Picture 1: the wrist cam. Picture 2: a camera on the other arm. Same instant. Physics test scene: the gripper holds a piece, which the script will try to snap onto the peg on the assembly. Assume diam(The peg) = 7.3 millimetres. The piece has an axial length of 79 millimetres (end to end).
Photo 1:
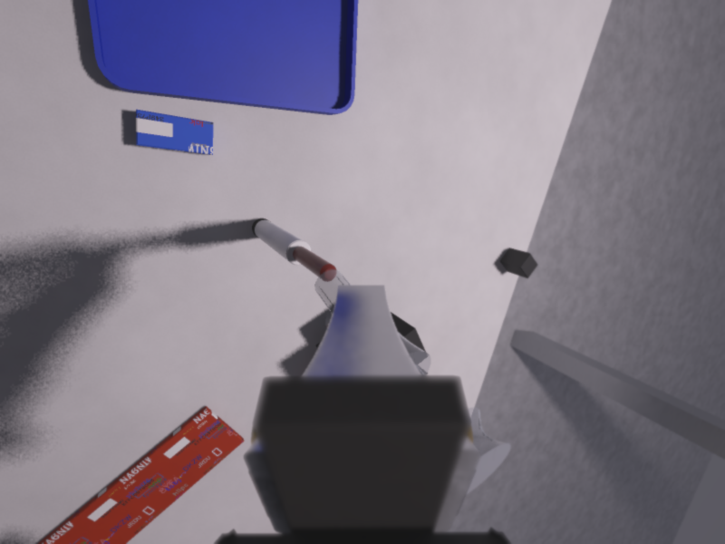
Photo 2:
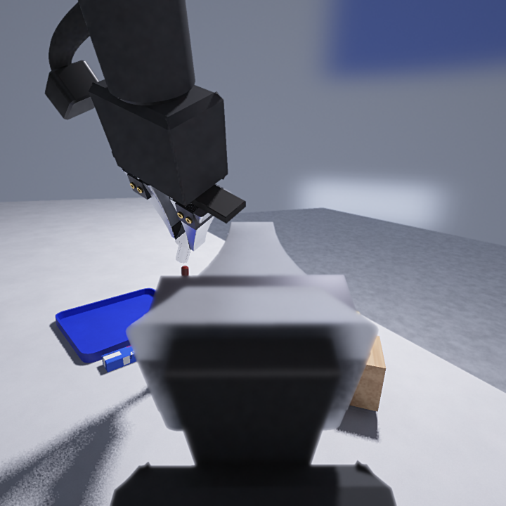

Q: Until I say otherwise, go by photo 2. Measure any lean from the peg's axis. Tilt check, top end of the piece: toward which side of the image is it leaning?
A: Right

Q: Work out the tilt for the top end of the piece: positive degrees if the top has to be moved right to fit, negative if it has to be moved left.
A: -14°

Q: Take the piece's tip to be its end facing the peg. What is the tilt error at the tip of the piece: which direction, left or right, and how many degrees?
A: Left, 14°

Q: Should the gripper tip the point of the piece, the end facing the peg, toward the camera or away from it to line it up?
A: Toward the camera

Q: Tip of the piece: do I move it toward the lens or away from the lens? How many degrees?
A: Toward the lens, 13°

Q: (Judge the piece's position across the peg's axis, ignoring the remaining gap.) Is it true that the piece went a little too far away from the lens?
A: No

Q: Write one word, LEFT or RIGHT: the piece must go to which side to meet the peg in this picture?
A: RIGHT

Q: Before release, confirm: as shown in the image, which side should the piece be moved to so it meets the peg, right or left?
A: Right
